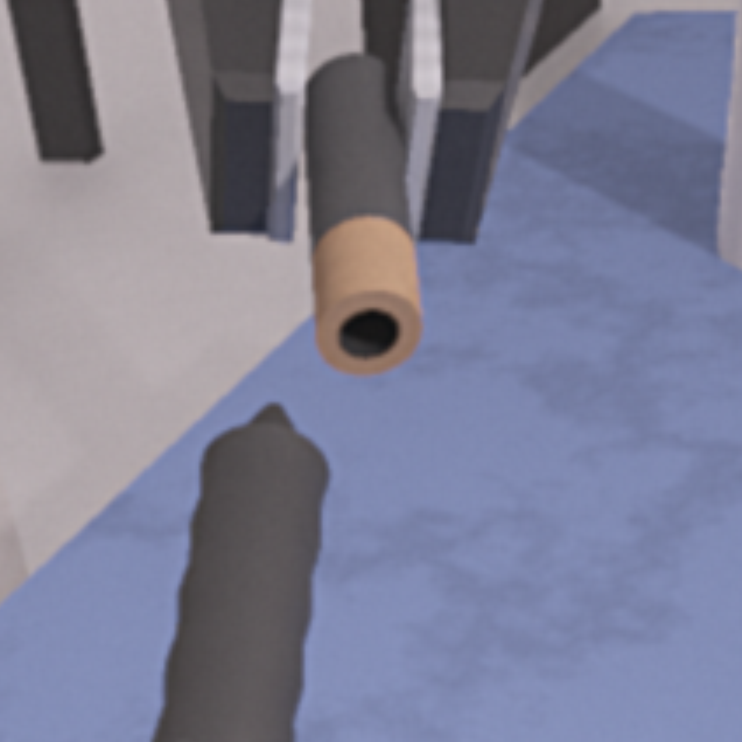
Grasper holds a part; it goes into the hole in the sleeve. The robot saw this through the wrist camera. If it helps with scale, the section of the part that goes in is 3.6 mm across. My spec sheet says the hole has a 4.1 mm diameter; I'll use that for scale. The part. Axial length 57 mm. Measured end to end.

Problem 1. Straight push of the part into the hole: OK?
No. Tilt the part's back end 8 deg to the right, pivoting on its leading end. Move the part 6.5 mm to the right and 5.3 mm toward the viewer. Then slide it straight in.
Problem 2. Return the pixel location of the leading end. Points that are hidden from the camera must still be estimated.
[274, 410]
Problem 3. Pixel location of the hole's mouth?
[368, 334]
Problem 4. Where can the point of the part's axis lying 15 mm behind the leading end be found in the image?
[248, 581]
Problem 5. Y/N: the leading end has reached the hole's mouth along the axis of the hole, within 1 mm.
yes
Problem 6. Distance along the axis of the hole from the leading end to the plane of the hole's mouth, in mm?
0.3 mm
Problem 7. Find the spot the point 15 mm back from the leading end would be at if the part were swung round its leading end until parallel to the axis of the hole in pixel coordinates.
[281, 583]
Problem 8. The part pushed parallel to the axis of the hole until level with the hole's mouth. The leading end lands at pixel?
[274, 407]
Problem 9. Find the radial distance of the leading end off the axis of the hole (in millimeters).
8.4 mm
